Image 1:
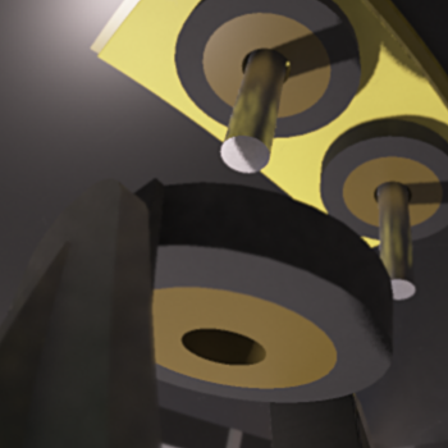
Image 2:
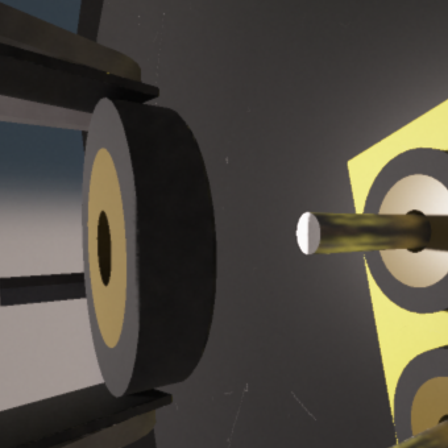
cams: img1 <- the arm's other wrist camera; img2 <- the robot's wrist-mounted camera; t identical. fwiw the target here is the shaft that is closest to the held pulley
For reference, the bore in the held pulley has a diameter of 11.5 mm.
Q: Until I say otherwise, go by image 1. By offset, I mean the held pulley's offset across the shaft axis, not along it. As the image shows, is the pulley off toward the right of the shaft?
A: Yes
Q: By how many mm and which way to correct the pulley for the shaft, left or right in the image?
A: 3 mm left
